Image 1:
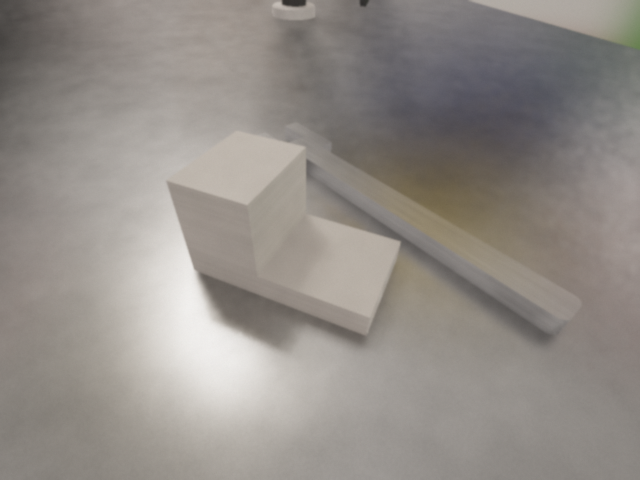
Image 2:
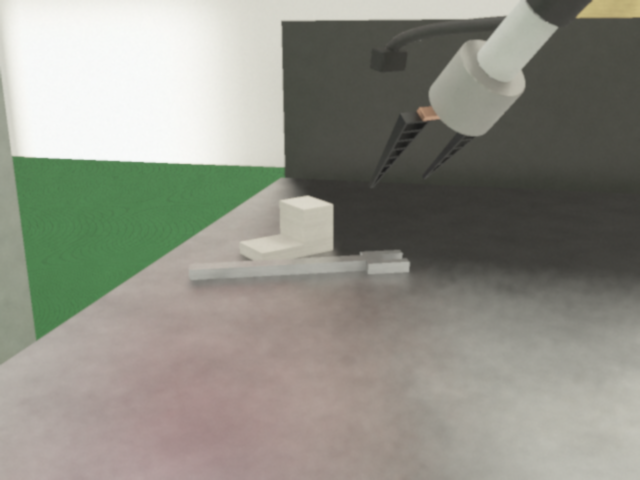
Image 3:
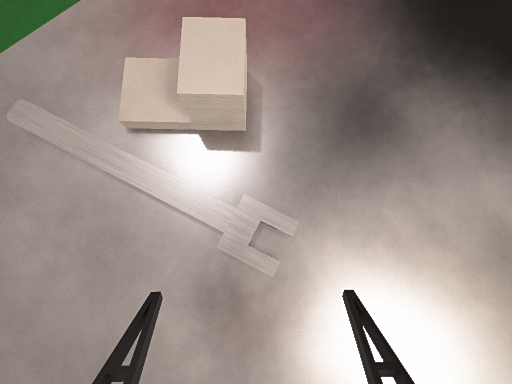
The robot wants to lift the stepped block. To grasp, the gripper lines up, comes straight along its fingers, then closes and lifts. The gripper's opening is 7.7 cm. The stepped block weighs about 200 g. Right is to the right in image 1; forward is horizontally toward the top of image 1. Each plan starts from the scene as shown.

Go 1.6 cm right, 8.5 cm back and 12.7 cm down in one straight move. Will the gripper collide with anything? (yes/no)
yes

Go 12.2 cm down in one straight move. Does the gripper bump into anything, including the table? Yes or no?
Yes

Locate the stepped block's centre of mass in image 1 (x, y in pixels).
[269, 224]
